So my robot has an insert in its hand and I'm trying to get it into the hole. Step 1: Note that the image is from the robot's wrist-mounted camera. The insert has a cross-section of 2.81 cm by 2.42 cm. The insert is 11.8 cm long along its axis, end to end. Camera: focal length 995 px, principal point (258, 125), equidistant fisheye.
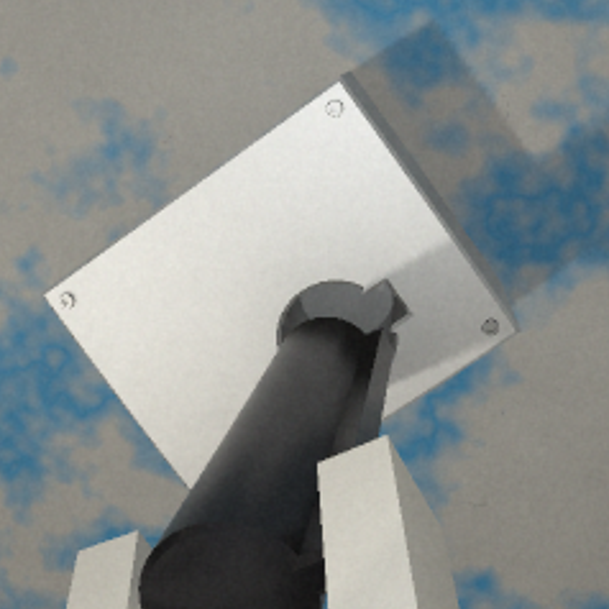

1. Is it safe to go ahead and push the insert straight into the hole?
No. Swing the insert's back end 3 degrees right, pivoting on its tip. Turn it 10 degrees counterclockwise, as seen from its back end. Shift the insert 5.6 mm closer to the camera. Then guide it straight in.
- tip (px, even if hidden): (327, 364)
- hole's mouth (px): (336, 339)
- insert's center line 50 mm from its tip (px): (299, 434)
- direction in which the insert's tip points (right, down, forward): [0.18, -0.04, 0.98]
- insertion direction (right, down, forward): [0.14, -0.08, 0.99]
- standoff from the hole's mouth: 3.5 mm
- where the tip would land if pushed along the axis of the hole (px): (329, 359)
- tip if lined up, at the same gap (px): (335, 343)
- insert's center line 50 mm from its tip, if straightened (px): (309, 443)
